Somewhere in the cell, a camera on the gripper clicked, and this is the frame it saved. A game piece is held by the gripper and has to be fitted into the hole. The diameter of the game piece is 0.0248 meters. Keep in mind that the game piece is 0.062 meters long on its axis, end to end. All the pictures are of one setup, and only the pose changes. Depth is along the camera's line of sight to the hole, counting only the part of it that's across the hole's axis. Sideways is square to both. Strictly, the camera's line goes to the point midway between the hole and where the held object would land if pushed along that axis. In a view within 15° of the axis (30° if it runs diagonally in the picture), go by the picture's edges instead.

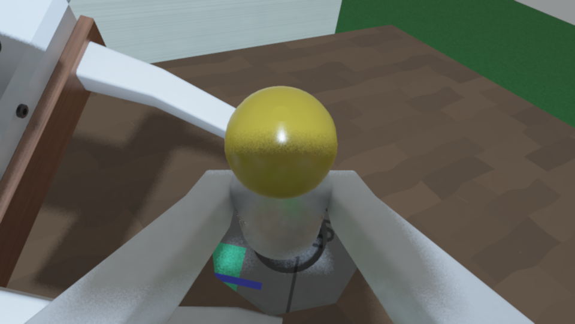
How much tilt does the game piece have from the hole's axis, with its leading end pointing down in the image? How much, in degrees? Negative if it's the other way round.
5
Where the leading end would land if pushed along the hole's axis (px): (281, 233)
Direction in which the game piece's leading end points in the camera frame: [-0.02, 0.43, 0.90]

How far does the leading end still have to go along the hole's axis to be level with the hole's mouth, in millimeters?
Hard to tell from nearly end-on: about 11 to 27 mm. A side view would settle it.

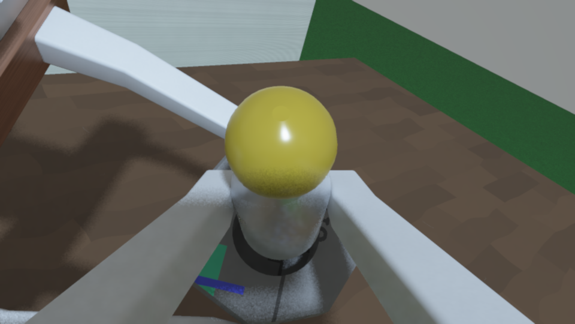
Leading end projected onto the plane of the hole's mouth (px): (279, 224)
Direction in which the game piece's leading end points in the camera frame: [-0.02, 0.43, 0.90]
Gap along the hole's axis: 4.5 mm

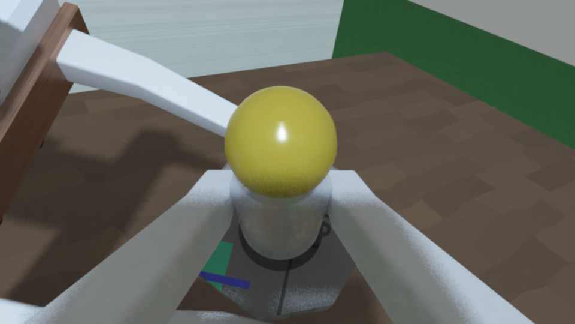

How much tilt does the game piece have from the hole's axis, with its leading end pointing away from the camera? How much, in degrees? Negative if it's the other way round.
0
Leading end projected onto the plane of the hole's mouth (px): (280, 227)
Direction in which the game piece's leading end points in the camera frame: [-0.02, 0.43, 0.90]
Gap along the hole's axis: 8.3 mm
